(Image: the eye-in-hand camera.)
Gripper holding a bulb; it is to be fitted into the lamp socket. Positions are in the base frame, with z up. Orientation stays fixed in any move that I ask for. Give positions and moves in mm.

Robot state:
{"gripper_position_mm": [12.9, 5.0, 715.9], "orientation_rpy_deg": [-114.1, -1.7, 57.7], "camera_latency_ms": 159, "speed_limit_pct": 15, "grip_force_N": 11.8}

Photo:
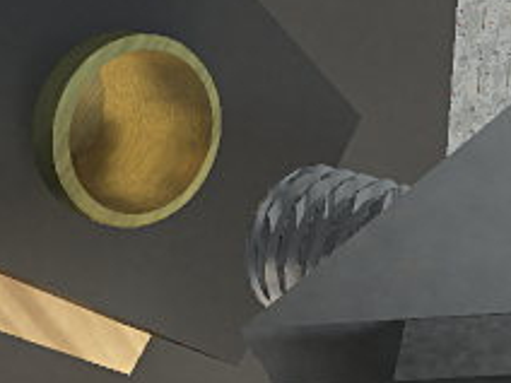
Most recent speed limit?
15%
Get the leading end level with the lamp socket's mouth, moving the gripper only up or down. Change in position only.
[0.0, 0.0, -21.2]
